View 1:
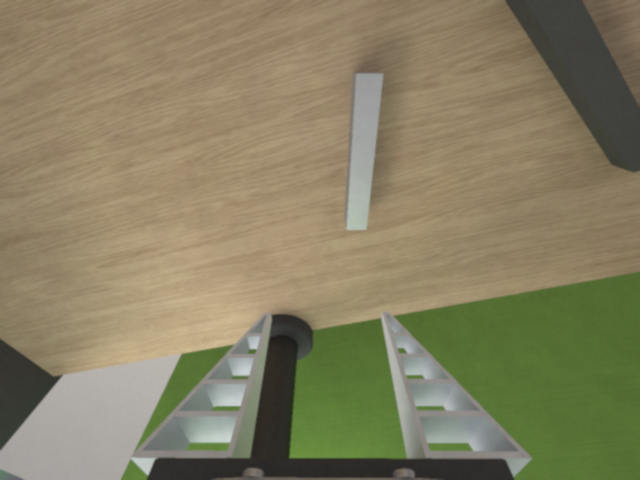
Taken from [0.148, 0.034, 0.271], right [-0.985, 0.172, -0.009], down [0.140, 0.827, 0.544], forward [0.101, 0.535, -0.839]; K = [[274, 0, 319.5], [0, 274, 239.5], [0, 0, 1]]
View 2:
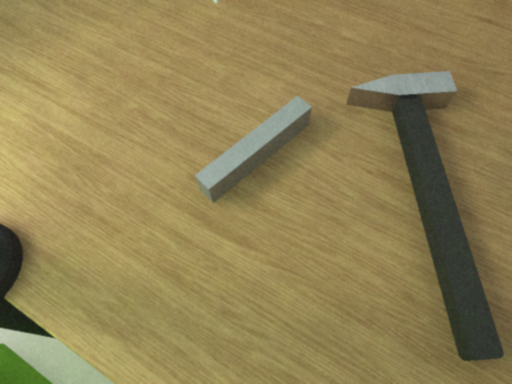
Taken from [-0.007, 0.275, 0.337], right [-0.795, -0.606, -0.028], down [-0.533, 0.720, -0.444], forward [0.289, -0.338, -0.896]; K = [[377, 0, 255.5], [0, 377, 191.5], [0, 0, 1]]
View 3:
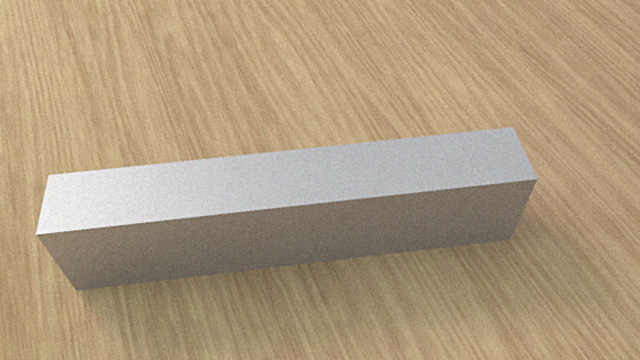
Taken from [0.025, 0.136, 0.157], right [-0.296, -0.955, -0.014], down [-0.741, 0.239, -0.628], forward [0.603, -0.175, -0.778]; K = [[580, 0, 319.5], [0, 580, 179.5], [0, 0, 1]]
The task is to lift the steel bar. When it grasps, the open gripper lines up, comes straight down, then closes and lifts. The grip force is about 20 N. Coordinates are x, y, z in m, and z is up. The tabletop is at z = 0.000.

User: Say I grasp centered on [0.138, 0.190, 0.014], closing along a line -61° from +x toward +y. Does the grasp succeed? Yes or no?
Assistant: No
